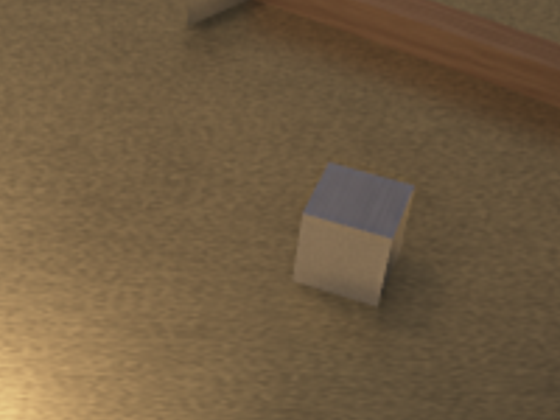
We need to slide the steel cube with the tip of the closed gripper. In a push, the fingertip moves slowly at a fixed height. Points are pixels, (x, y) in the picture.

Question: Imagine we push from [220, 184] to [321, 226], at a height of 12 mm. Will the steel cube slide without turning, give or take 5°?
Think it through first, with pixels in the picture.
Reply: In the picture, it goes mostly right.
The center of mass is at [353, 233]. Projected to the push's height, it's at [351, 239].
The push's line passes through the center of mass.
Pushing right, through the center of mass, slides it with almost no turn.
Answer: Yes
